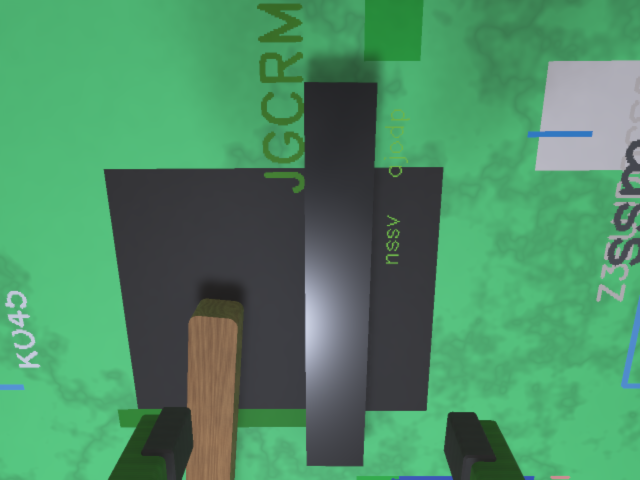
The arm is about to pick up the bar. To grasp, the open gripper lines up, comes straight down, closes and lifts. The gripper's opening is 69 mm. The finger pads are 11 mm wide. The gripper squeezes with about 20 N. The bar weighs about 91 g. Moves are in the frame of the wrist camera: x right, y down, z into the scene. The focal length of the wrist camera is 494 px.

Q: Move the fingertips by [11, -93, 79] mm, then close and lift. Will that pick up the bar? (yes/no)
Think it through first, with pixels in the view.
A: Open fingertips: [265, 142] and [424, 145]
Their height above the table: 12 mm
Way in: clear.
The fingers overlap it by 5 mm from their tips.
Width at the pads: 29 mm
Once gripped, the pads press on it head-on.
Weight: about 91 g
Center of mass: [336, 291], 71 mm horizontally from the middle of where it's gripped
The pads can hold that.
Answer: yes

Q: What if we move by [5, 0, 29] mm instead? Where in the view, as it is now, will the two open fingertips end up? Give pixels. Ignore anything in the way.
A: [228, 394] and [437, 398]

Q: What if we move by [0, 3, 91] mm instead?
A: [244, 358] and [394, 360]
